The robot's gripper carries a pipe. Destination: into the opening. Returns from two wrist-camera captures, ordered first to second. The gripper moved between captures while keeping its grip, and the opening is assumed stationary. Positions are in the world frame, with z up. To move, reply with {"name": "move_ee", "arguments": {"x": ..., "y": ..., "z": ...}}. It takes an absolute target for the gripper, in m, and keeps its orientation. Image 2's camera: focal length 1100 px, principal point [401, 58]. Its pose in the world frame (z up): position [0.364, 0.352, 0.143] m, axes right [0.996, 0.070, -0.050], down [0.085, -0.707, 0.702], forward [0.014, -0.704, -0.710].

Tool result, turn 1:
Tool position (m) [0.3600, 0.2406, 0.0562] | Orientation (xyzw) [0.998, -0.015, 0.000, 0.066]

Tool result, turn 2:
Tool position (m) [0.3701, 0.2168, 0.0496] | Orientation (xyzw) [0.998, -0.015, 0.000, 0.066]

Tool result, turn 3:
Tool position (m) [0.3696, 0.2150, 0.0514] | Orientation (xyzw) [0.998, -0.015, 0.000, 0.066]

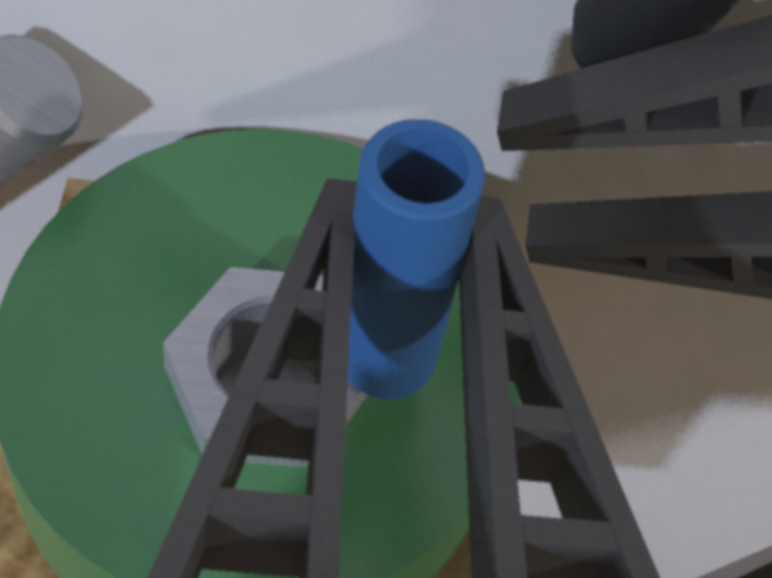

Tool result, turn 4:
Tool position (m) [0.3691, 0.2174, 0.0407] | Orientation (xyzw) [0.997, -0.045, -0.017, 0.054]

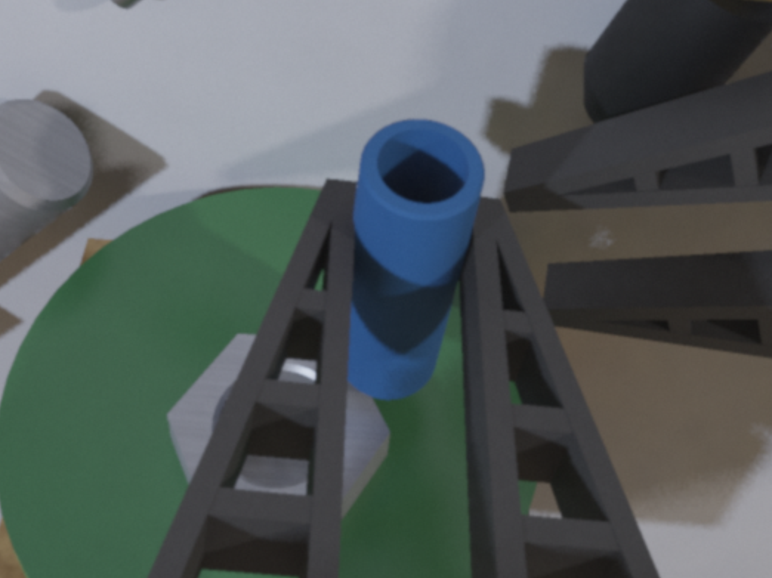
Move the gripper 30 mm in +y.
{"name": "move_ee", "arguments": {"x": 0.3691, "y": 0.2474, "z": 0.0407}}
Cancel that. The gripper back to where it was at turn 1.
{"name": "move_ee", "arguments": {"x": 0.3600, "y": 0.2406, "z": 0.0562}}
